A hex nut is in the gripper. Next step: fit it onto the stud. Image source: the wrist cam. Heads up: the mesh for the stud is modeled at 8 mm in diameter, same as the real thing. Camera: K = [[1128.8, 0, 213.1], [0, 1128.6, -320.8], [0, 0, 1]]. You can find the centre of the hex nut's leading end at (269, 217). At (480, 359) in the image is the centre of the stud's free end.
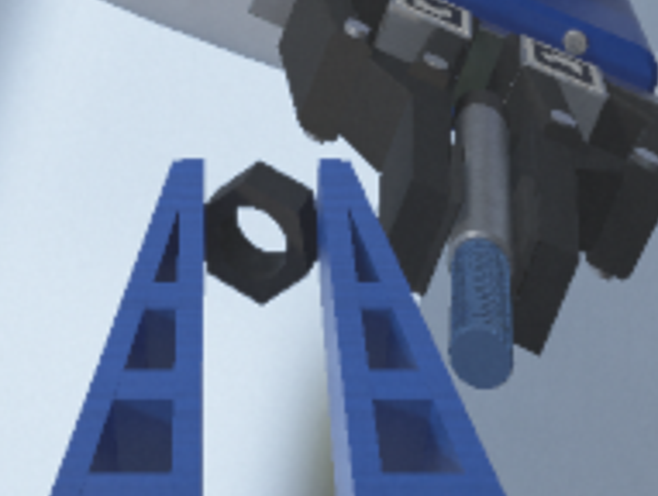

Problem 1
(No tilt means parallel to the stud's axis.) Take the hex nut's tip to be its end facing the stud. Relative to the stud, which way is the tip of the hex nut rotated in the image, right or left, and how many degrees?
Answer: Right, 7.1 degrees

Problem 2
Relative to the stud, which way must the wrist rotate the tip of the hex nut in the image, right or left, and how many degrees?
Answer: Left, 7.1 degrees

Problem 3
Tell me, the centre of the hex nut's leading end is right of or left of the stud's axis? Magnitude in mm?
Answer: 27.9 mm left

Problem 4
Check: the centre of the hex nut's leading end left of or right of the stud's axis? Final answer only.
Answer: left

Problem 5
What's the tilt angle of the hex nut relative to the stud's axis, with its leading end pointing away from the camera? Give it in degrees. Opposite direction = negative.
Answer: -1.8

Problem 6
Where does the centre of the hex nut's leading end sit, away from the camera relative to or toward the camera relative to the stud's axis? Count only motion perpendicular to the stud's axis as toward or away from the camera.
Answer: toward

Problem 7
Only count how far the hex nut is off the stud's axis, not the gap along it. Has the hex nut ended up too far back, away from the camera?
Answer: No
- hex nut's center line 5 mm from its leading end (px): (256, 236)
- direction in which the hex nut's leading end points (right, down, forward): [0.35, -0.02, 0.94]
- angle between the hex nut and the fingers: 34.3°

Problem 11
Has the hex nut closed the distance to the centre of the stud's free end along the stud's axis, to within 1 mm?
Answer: yes
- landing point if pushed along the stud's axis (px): (270, 214)
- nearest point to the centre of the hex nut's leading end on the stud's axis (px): (480, 363)
